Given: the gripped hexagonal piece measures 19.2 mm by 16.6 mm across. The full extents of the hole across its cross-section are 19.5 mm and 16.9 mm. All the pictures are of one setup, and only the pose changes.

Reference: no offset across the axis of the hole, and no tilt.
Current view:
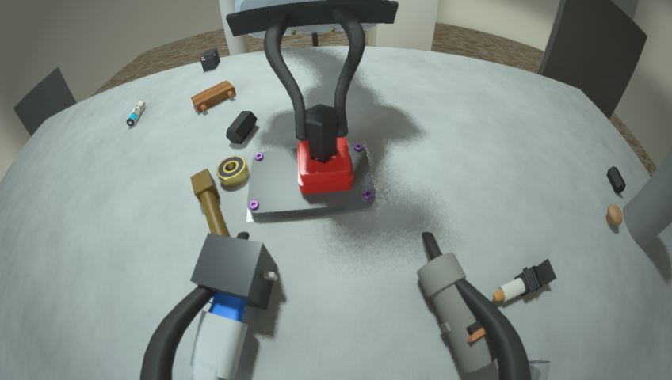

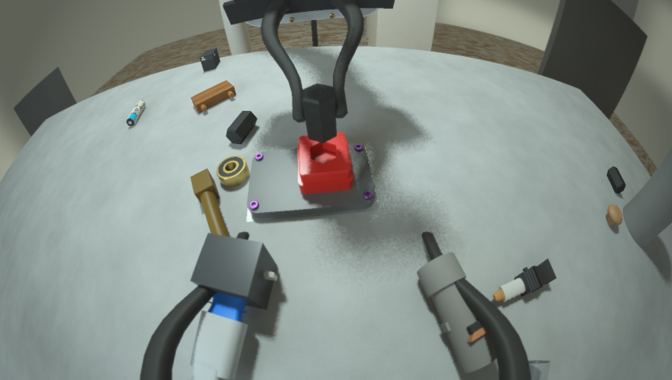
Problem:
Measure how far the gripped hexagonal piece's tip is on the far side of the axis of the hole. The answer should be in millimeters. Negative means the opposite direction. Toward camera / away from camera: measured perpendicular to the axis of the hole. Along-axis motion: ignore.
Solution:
3

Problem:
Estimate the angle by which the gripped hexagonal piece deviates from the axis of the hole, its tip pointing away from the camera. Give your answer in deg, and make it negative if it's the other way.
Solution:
0.1

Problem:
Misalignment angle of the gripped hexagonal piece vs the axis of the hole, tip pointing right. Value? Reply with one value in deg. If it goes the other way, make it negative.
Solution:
1.3

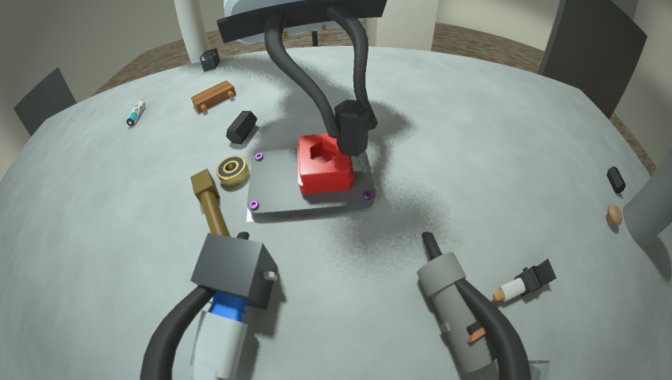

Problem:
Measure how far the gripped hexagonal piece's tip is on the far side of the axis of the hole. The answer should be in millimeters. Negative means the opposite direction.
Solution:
1

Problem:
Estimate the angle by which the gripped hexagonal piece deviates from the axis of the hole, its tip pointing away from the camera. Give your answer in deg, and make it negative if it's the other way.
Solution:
-5.5

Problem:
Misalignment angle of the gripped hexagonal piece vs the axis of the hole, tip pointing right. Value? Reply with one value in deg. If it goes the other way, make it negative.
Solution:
1.7

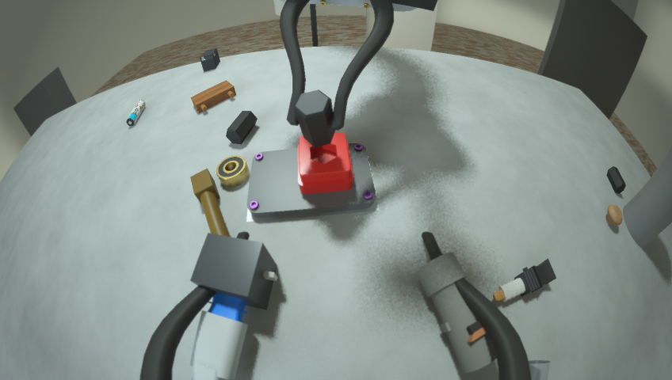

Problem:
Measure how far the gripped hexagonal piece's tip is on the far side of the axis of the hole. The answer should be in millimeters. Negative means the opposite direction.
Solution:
1

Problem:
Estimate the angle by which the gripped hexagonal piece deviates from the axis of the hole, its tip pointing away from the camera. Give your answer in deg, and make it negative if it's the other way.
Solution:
12.7

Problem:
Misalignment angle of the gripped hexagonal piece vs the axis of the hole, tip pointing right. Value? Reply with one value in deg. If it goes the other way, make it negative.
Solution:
4.6
